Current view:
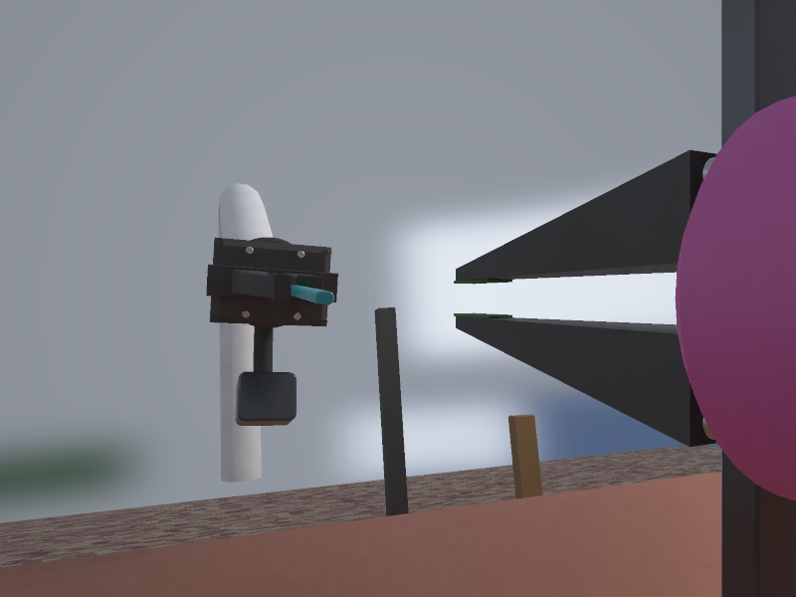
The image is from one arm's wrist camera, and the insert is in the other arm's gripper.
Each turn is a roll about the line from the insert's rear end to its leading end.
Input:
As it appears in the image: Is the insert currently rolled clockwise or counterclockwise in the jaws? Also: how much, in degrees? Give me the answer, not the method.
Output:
0.0°
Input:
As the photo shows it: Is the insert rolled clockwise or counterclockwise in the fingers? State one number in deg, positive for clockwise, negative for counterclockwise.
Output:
0.0
